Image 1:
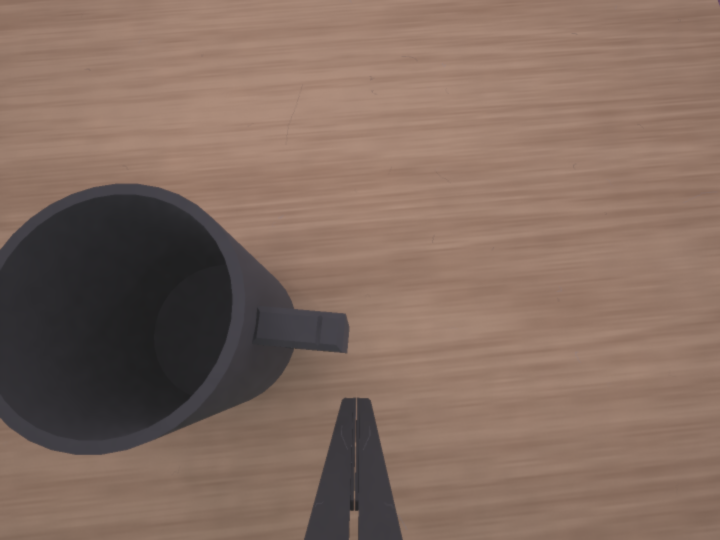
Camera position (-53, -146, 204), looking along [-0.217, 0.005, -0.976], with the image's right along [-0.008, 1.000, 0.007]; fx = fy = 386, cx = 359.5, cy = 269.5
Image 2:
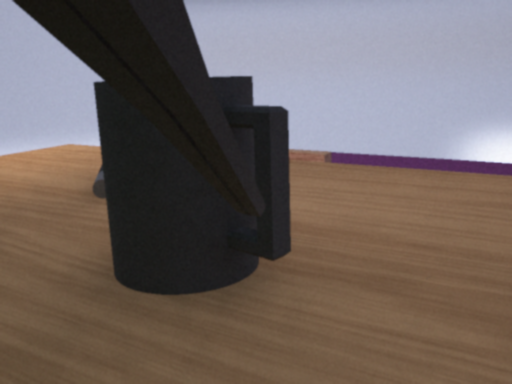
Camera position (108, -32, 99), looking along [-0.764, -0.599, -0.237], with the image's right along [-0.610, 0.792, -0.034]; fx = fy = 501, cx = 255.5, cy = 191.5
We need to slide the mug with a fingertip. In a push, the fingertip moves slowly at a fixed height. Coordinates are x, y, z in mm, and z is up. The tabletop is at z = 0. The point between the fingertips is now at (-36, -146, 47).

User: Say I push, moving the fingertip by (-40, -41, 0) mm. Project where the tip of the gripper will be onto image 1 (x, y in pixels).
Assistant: (257, 297)

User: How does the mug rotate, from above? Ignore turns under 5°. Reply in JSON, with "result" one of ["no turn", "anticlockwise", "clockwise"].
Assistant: {"result": "anticlockwise"}

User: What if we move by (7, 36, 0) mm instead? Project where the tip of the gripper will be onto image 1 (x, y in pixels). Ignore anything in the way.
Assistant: (450, 420)

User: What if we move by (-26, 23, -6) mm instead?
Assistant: (411, 335)

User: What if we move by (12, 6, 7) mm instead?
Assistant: (372, 439)

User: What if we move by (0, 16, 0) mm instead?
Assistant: (397, 402)

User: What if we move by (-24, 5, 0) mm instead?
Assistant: (368, 339)

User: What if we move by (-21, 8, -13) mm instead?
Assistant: (374, 347)
